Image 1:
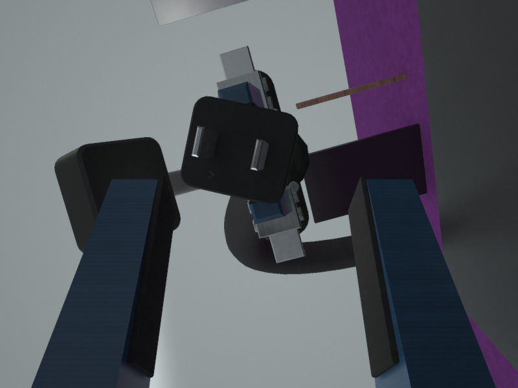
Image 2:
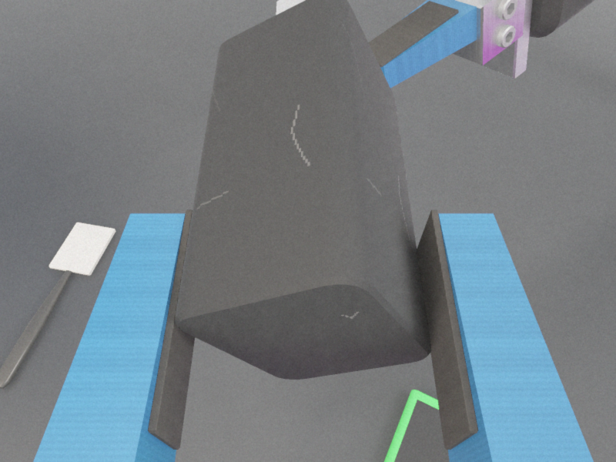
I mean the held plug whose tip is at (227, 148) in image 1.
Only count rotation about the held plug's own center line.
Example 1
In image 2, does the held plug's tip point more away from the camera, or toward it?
Away
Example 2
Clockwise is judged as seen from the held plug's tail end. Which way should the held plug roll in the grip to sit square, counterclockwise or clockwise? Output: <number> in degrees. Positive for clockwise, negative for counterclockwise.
28.0
